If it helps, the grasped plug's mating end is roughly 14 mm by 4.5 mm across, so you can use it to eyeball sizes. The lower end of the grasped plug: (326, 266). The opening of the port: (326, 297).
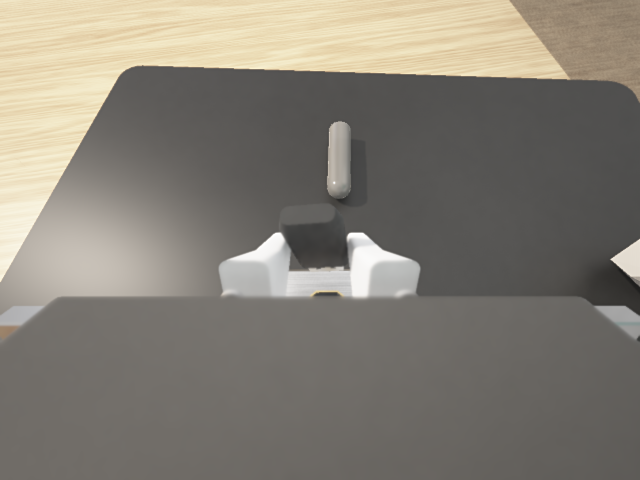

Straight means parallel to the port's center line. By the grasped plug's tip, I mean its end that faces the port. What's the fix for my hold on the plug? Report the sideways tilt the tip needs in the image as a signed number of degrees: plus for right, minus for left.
-7°
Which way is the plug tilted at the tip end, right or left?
Right
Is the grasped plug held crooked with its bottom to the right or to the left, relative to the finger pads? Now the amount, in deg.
Right, 8°
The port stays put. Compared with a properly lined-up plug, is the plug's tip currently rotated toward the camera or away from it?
The tip is rotated 2° away from the camera.
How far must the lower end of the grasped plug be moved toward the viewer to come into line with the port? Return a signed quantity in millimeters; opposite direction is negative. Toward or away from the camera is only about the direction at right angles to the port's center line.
7.6
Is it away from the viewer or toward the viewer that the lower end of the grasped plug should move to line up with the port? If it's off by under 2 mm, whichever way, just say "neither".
Toward
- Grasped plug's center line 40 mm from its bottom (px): (310, 223)
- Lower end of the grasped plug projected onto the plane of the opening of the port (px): (327, 282)
